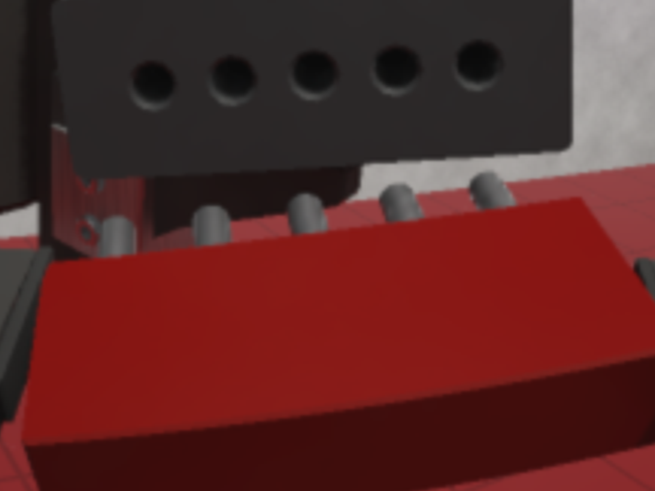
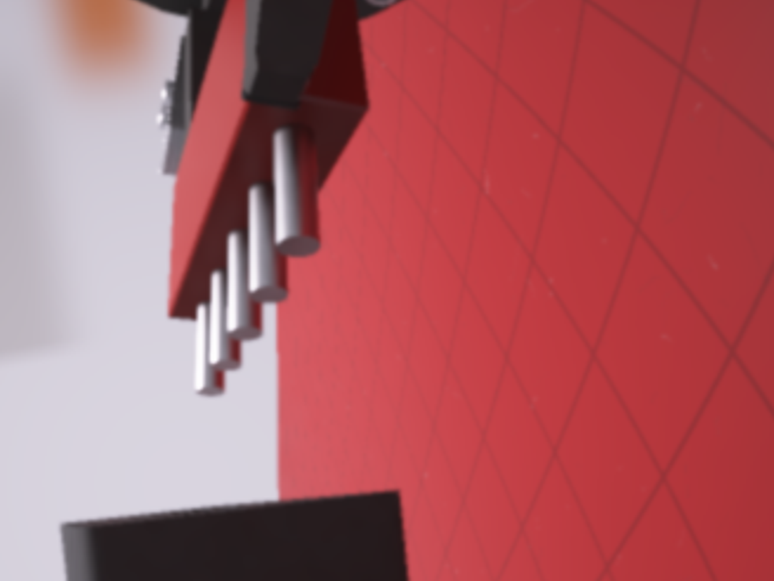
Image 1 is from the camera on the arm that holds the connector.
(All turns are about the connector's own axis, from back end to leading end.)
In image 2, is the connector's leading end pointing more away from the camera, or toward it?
toward
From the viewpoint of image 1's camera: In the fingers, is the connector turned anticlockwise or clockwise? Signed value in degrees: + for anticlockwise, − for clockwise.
3
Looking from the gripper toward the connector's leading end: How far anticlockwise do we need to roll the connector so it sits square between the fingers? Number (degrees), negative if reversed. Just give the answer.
-3
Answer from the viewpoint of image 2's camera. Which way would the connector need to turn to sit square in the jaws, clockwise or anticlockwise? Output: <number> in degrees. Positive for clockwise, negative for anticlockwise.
-3
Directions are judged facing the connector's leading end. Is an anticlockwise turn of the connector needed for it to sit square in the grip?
yes
